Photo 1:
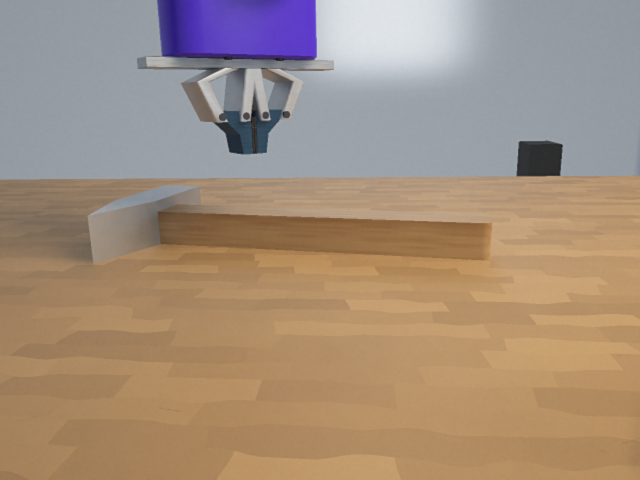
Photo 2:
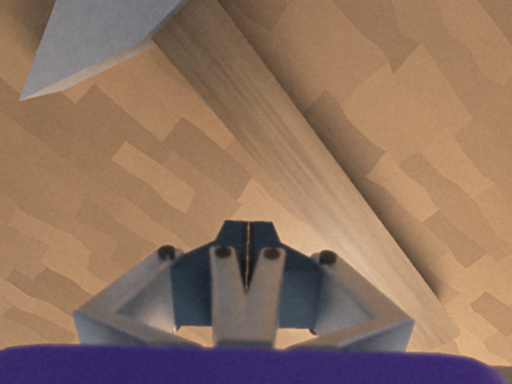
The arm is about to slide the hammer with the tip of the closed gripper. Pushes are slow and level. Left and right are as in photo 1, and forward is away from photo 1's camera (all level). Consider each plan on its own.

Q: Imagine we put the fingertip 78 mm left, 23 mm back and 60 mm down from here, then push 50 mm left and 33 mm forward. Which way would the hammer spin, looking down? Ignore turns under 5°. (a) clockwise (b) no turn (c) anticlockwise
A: a

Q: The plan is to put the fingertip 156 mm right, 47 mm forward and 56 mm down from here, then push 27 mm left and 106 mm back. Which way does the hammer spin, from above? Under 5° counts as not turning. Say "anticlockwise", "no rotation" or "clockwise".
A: clockwise

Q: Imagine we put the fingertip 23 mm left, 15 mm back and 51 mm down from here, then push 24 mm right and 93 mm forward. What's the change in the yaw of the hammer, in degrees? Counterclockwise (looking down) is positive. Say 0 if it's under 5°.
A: 48

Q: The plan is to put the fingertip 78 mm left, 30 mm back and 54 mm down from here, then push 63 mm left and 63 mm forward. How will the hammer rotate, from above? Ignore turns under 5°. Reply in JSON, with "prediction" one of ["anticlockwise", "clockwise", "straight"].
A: {"prediction": "clockwise"}

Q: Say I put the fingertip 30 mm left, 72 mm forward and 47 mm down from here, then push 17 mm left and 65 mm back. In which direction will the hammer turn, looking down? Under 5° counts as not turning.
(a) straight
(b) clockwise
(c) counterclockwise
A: b

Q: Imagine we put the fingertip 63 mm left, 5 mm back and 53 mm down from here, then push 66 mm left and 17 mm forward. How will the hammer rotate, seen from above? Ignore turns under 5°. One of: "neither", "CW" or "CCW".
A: CW

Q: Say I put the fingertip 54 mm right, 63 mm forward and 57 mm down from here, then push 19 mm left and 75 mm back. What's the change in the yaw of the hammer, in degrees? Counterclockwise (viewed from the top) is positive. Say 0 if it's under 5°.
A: -28
